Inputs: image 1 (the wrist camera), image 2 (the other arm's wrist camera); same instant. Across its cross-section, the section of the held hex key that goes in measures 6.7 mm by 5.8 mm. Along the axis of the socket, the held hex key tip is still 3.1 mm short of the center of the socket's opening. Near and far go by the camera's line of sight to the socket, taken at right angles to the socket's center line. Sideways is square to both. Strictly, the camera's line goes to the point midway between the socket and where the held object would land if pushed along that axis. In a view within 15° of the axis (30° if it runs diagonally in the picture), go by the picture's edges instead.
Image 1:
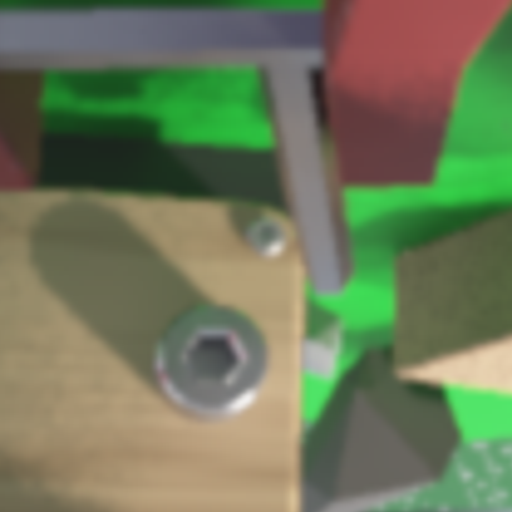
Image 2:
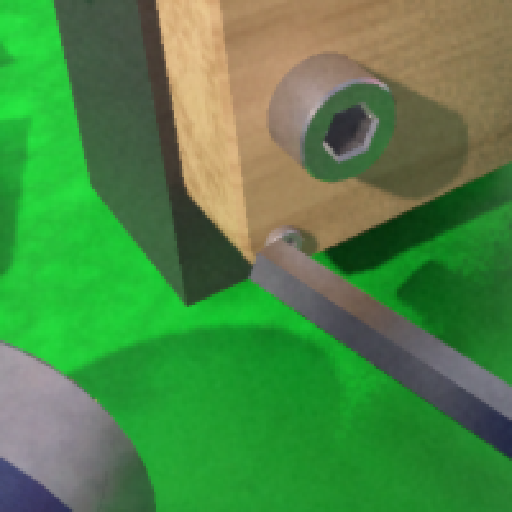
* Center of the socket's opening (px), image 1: (214, 356)
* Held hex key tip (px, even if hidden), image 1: (329, 274)
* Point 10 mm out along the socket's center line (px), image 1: (221, 339)
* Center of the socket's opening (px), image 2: (350, 132)
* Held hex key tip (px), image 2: (268, 262)
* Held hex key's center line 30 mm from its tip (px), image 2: (458, 388)
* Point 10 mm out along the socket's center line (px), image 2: (397, 171)
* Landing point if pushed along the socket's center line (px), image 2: (256, 249)
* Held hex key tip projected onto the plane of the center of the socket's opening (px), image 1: (325, 280)
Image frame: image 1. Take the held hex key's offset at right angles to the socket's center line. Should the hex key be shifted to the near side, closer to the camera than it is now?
Yes
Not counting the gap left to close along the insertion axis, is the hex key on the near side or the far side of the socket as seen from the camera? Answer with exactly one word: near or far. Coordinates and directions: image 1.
far
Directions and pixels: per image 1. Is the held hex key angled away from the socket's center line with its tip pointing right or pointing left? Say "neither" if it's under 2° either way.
Right
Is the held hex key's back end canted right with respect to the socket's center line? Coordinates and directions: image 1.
No
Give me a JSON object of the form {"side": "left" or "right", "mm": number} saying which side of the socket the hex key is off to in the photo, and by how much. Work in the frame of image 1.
{"side": "right", "mm": 9}
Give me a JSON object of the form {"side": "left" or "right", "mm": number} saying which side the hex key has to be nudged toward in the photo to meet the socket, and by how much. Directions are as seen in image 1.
{"side": "left", "mm": 9}
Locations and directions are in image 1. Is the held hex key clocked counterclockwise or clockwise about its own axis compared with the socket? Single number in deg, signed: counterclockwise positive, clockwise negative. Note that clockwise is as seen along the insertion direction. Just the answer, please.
1
